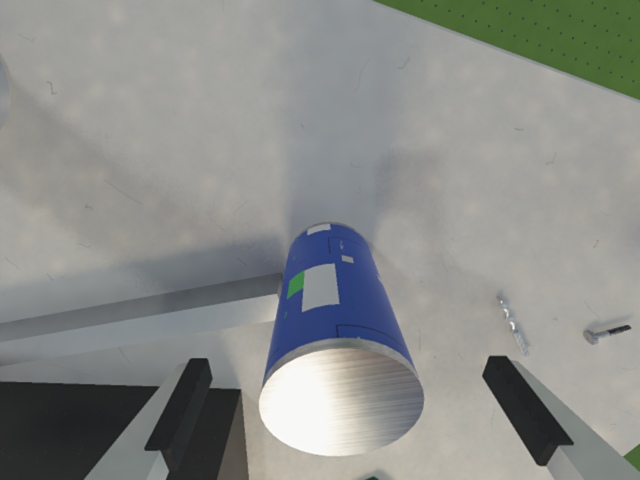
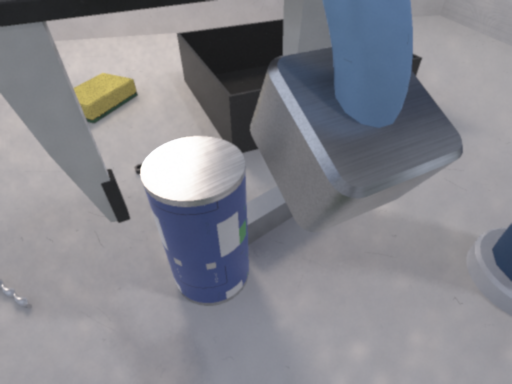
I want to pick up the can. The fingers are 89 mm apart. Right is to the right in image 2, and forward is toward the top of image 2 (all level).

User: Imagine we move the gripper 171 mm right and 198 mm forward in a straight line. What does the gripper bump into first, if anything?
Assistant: Nothing
